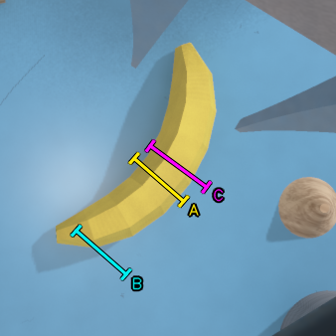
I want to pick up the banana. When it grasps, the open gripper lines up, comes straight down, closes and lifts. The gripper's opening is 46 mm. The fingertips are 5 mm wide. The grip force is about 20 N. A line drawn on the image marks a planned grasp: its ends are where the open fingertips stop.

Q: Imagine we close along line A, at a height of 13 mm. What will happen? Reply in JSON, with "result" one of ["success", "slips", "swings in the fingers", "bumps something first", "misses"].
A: {"result": "success"}
